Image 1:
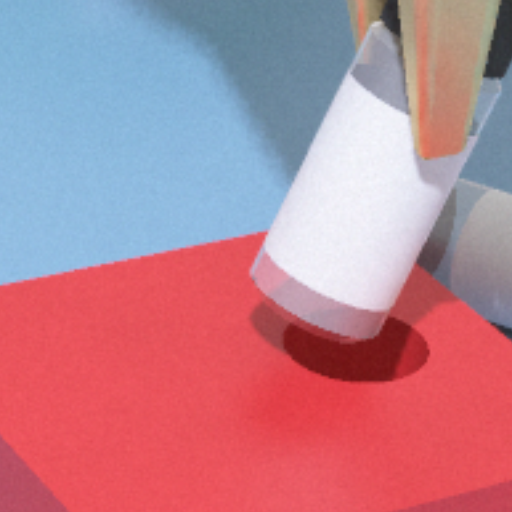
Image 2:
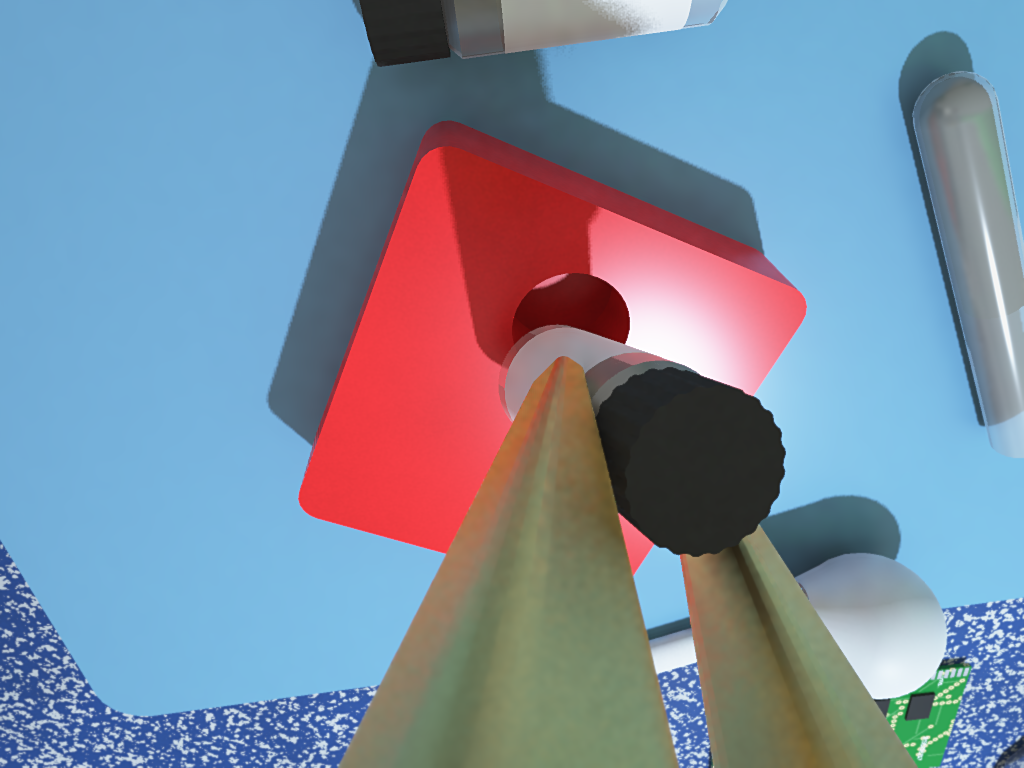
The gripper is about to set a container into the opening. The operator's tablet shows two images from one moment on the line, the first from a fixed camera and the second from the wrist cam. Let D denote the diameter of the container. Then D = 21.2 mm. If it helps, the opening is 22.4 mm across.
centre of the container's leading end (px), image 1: (309, 311)
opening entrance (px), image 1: (355, 345)
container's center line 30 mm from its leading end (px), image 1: (396, 136)
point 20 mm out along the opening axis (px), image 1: (368, 227)
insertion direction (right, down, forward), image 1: [-0.09, 0.91, 0.41]
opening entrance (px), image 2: (571, 328)
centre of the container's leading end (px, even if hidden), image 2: (551, 380)
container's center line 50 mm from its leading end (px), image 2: (677, 455)
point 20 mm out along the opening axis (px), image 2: (587, 381)
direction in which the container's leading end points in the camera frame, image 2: [-0.26, -0.18, 0.95]
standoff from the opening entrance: 6.9 mm
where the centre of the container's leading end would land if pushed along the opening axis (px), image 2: (547, 363)
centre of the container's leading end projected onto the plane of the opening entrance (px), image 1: (305, 352)
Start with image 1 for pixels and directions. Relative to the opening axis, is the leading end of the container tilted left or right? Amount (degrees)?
left, 19.7 deg
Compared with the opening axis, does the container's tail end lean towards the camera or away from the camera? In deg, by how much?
away, 9.8 deg
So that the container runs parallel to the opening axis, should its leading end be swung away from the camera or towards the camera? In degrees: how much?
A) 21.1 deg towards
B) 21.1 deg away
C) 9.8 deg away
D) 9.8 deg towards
C
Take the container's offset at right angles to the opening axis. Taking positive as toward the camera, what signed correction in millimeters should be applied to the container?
-3.8 mm
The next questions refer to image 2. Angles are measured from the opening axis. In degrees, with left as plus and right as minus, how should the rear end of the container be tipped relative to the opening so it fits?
+15.8°
